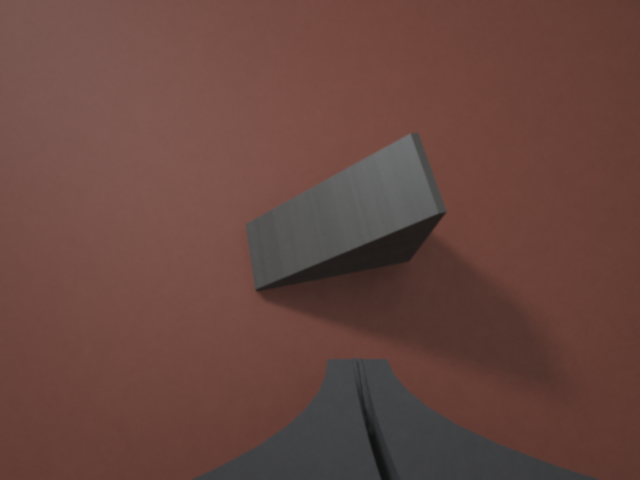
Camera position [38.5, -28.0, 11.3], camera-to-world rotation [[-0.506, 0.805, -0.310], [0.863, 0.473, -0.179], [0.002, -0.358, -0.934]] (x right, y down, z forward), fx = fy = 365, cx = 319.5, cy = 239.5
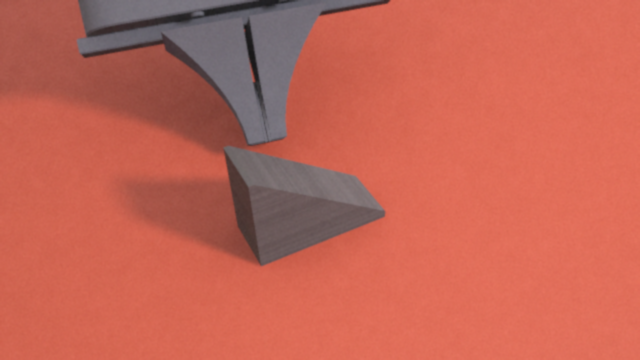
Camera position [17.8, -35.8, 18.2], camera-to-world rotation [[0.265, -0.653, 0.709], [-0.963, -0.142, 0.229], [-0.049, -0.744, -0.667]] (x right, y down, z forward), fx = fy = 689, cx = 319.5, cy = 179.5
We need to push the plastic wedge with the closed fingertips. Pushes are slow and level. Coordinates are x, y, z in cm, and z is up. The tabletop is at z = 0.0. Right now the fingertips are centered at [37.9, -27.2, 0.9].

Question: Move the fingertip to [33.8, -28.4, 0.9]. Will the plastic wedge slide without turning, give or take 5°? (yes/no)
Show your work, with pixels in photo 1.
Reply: The push goes from [356, 372] to [385, 232].
In photo 1, it goes mostly up.
The center of mass is at [350, 224]. Projected to the push's height, it's at [349, 229].
The push's line passes right of the center of mass.
Pushing up, right of the center of mass, turns it counterclockwise.
Answer: no
